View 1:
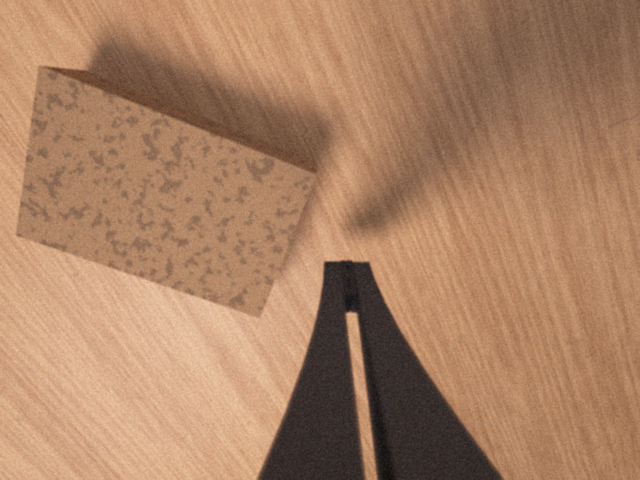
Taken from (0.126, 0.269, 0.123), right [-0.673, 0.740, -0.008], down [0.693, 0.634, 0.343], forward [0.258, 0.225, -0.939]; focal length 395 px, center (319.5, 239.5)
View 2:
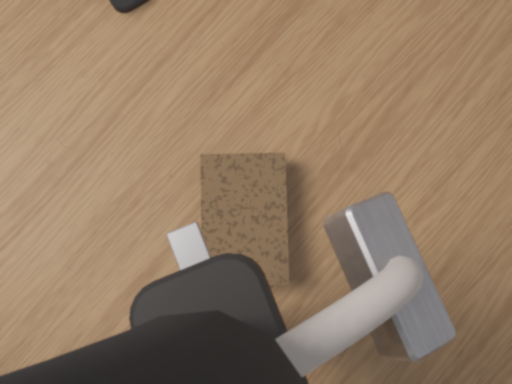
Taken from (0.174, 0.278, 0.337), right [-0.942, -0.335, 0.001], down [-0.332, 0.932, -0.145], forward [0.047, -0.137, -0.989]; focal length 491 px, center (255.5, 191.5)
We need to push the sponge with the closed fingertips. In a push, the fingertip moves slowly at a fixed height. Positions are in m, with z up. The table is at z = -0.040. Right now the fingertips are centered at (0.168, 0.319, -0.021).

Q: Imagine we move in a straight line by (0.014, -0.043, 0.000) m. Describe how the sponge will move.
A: It slides along with almost no turn.

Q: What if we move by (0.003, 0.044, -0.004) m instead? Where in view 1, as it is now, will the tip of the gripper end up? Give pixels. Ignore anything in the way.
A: (413, 331)
